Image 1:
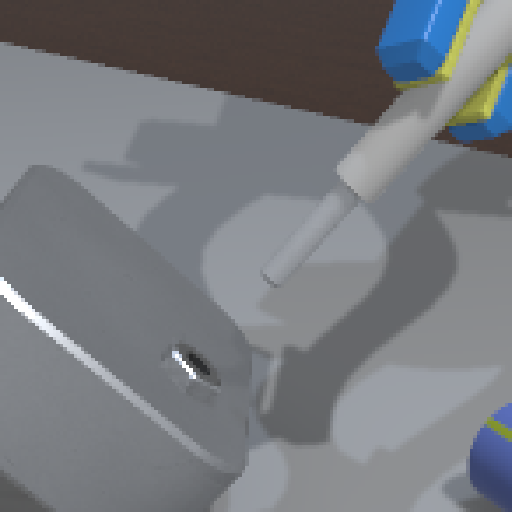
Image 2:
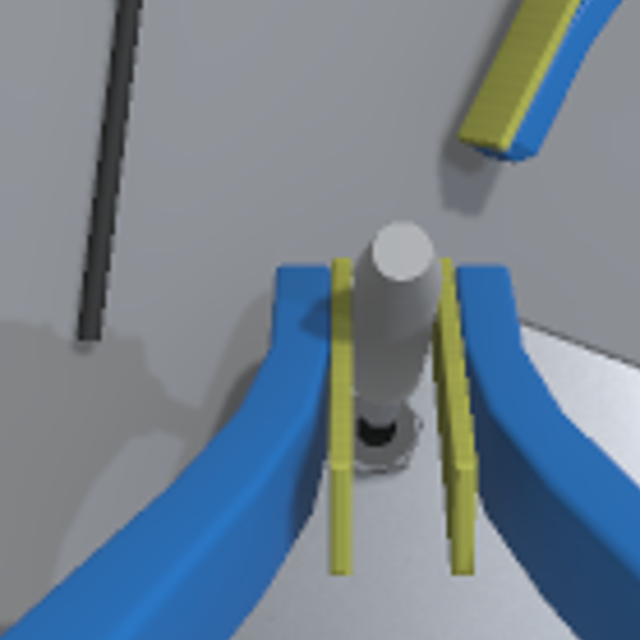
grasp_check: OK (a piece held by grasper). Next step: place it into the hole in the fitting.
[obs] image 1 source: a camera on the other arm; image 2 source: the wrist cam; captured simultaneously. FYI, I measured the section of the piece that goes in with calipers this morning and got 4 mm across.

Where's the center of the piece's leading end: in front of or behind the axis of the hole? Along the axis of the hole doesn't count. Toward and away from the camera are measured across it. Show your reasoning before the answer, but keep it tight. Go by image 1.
Tip at [268, 280], hole at [198, 364]
Gap along the axis ≈ 16.2 mm
Pushed straight in, it lands at [195, 358]
Its miss has a component of 2.1 px away from the viewer
Scale that way ≈ 2.07 px/mm
Offset = 2.1 / 2.07 = 1.0 mm
So: Behind

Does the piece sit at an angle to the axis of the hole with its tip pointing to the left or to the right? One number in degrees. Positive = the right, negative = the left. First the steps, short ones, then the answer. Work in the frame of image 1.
Tip at [268, 280]
30 mm back along its center line: [414, 118]
If it were straight, that would be at [416, 120]
The difference has a component of 2.8 px to the left
At about 7.46 px/mm, that's 2.8 / 7.46 = 0.4 mm
Its rear end leans asin(0.4 / 30) = 1° that way, so its tip points to the right
So: +1
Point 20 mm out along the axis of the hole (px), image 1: [289, 266]
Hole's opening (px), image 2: [376, 427]
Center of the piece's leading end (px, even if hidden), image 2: [379, 409]
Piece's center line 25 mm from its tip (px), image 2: [387, 352]
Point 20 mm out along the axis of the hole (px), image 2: [378, 389]
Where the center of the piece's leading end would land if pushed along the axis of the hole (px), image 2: [377, 439]

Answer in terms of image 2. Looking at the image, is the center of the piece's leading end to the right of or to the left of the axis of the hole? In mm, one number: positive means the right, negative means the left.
+0.2
